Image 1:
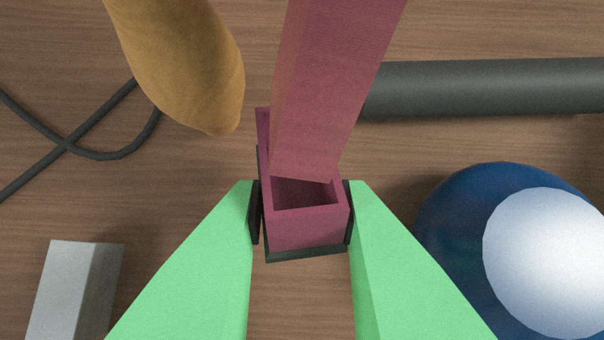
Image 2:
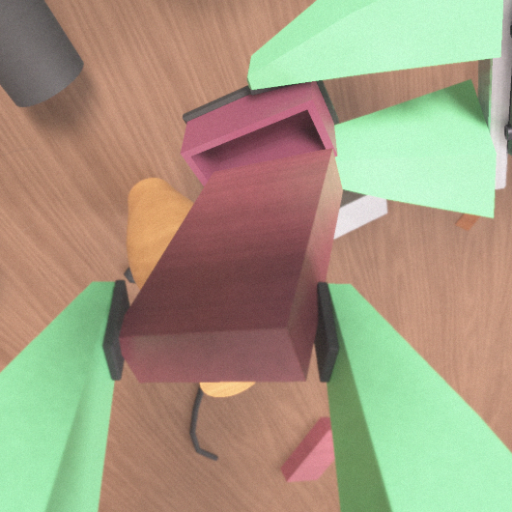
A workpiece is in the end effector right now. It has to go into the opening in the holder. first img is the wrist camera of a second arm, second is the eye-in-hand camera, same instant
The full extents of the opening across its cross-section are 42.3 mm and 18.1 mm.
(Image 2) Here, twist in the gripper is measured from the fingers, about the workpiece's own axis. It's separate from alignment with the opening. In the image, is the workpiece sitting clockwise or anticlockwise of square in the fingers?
anticlockwise

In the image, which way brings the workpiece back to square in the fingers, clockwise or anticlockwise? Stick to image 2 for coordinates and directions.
clockwise

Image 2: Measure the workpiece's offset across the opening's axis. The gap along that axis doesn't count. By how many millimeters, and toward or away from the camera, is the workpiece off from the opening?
2 mm toward the camera.

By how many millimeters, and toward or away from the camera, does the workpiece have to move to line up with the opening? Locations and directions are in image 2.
2 mm away from the camera.

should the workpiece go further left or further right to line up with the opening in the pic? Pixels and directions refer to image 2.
further left

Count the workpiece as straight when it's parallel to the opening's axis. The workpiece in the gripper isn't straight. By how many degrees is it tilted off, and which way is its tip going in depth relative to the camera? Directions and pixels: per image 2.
10.7°, tip away from the camera

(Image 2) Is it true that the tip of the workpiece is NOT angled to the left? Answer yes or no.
yes

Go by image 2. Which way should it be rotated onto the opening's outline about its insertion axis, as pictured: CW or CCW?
CCW

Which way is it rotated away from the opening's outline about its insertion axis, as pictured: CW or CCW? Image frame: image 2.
CW
